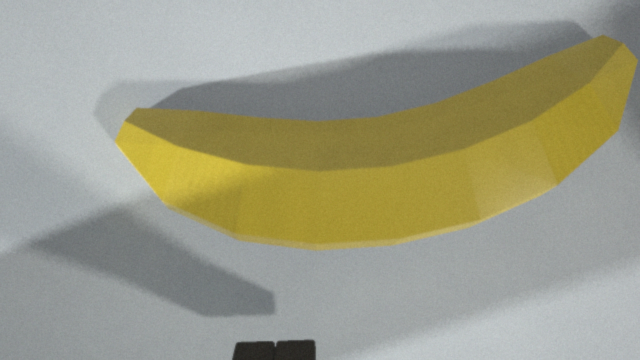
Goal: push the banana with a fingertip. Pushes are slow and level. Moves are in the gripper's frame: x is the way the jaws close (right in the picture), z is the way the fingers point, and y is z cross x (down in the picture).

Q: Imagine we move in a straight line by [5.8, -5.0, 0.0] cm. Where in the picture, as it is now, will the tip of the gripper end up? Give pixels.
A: [528, 149]

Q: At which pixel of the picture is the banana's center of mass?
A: [382, 163]

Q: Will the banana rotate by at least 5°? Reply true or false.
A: true
